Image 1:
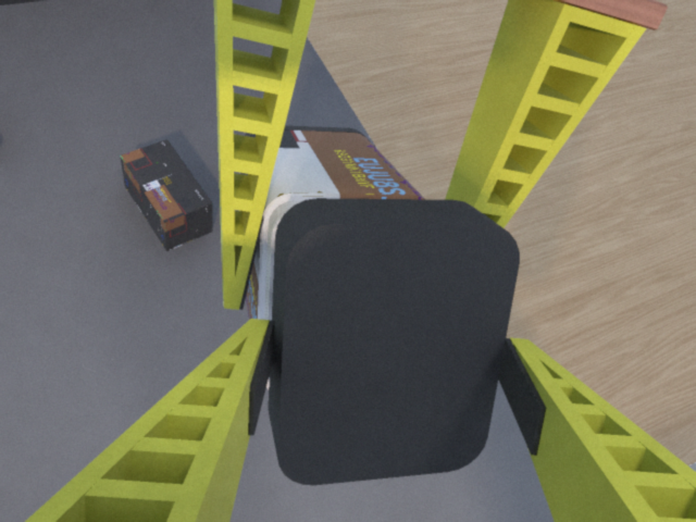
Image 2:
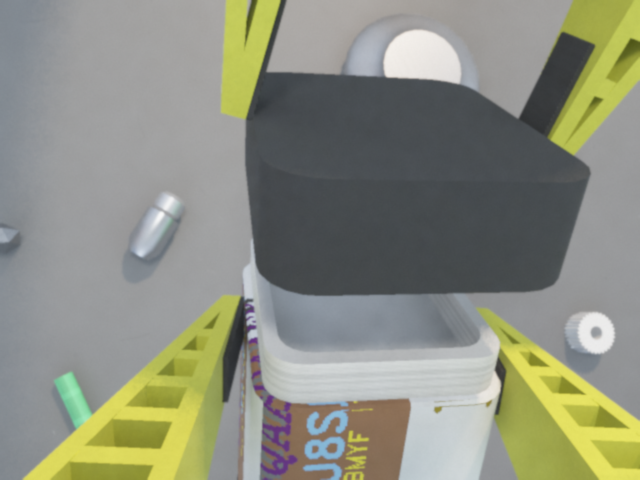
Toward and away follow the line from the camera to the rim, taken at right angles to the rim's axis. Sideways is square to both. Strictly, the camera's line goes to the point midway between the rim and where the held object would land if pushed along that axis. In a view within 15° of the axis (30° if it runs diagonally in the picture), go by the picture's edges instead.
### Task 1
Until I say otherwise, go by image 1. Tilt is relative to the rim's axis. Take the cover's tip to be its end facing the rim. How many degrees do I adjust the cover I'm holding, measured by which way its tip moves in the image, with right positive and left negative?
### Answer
1.9°
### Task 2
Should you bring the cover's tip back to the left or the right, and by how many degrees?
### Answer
The right, 1.9°
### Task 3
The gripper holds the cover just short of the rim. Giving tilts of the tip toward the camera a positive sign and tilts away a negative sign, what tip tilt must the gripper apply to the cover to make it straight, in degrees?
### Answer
+2.9°
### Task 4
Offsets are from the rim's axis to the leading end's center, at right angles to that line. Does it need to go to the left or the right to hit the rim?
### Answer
left
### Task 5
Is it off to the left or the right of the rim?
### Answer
right
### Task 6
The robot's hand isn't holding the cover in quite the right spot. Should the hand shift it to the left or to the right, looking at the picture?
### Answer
It should shift it to the left.
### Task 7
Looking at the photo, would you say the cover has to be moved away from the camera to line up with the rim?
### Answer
Yes
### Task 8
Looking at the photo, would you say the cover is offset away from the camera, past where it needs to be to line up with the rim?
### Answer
No
